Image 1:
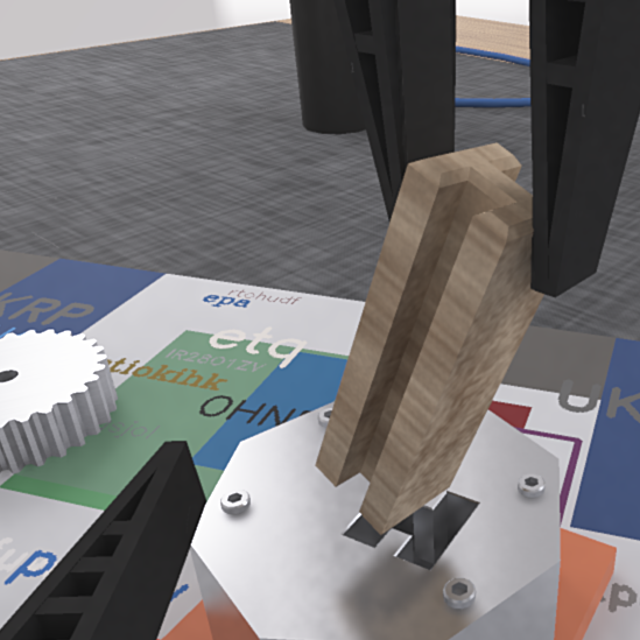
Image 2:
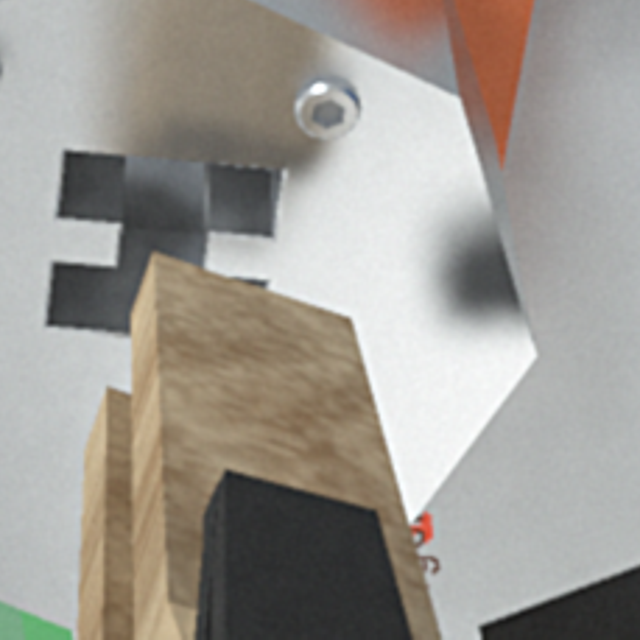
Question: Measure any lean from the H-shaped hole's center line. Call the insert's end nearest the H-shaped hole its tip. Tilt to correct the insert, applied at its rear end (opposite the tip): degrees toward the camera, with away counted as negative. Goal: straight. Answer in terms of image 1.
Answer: -12°

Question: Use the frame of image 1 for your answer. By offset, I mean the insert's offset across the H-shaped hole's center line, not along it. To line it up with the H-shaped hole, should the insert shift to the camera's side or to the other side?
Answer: the other side

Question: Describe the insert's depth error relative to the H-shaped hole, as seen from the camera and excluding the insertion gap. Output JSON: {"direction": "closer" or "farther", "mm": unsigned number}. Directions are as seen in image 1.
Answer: {"direction": "closer", "mm": 3}

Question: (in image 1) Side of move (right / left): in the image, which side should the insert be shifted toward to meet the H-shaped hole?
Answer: Right

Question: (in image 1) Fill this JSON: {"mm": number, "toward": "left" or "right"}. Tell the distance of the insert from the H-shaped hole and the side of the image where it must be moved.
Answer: {"mm": 5, "toward": "right"}

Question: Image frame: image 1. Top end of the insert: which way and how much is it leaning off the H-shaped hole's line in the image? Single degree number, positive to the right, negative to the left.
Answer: 17°

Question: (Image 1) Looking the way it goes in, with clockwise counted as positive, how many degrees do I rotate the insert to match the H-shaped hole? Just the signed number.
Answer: -13

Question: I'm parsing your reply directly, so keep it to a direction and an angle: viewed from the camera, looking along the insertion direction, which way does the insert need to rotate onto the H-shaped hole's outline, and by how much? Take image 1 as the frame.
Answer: counterclockwise 13°

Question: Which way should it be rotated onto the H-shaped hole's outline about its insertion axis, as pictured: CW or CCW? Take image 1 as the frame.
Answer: CCW
